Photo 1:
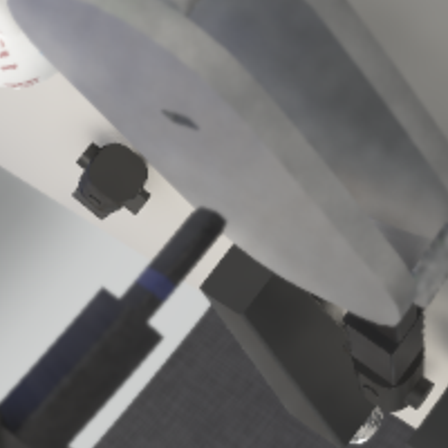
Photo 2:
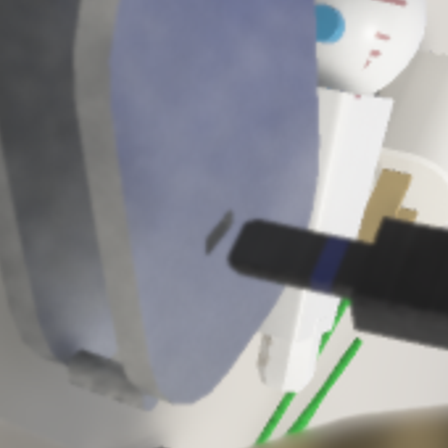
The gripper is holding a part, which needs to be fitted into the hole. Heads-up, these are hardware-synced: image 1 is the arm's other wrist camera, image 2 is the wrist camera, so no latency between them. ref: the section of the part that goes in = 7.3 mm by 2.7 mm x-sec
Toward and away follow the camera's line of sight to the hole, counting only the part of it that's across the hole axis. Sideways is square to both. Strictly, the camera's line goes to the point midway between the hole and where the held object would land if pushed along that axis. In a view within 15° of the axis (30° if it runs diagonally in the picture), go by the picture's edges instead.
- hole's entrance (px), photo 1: (179, 119)
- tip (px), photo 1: (214, 213)
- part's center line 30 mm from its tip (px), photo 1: (57, 396)
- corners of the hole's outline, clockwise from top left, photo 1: (158, 108), (188, 117), (201, 131), (171, 122)
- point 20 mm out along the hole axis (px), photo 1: (85, 238)
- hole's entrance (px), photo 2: (219, 232)
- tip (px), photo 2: (237, 243)
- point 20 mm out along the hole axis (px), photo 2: (367, 270)
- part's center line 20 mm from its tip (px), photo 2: (405, 280)
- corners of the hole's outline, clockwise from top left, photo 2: (232, 206), (233, 223), (206, 258), (204, 240)
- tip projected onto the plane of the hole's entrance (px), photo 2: (179, 227)
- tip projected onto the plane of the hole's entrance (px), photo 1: (249, 166)

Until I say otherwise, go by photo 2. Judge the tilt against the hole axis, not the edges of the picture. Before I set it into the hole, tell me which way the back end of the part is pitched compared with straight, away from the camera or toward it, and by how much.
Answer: Away from the camera by 2°

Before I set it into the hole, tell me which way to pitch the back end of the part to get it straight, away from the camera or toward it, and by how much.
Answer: Toward the camera by 2°

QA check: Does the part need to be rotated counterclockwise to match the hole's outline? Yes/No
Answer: No

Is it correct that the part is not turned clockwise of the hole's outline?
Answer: Yes

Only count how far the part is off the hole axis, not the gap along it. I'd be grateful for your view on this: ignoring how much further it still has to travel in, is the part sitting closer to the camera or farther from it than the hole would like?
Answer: closer

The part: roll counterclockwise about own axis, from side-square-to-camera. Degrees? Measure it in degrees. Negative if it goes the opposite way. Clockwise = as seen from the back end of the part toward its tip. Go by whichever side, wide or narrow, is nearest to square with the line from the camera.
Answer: -35

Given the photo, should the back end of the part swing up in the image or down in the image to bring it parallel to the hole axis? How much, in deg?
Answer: down, 2 degrees

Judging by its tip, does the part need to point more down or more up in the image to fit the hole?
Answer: up
